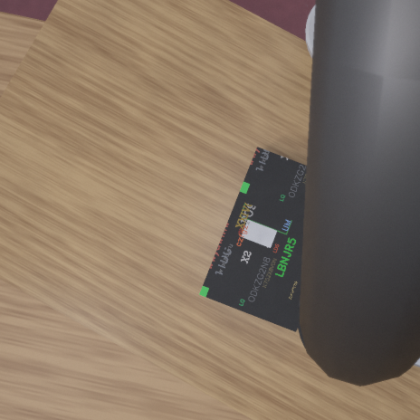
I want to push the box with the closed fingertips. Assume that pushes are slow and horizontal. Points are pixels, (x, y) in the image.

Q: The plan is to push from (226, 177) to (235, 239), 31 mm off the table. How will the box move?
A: It slides, and turns counterclockwise by about 10° (seen from above).
